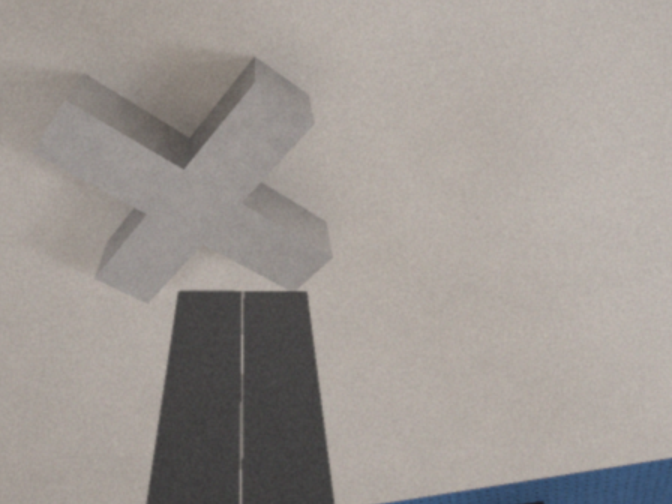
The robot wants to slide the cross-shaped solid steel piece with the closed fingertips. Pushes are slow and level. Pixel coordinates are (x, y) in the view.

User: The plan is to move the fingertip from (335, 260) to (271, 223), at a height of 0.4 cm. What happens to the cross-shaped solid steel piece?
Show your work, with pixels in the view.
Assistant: In the view, it goes mostly left.
The center of mass is at (196, 191). Projected to the push's height, it's at (197, 180).
The push's line passes through the center of mass.
Pushing left, through the center of mass, slides it with almost no turn.
Answer: It slides along with almost no turn.
